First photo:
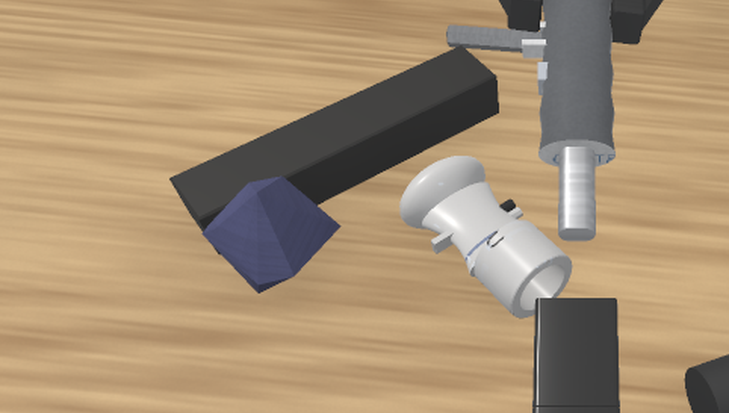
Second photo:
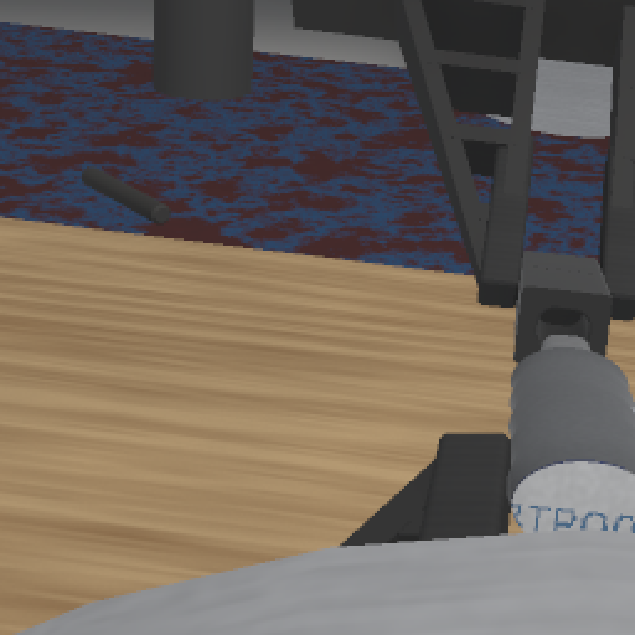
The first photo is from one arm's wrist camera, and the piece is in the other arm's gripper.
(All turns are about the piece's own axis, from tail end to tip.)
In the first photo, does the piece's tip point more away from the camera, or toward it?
toward
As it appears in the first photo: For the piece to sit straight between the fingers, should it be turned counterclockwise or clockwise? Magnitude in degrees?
clockwise, 6.9°
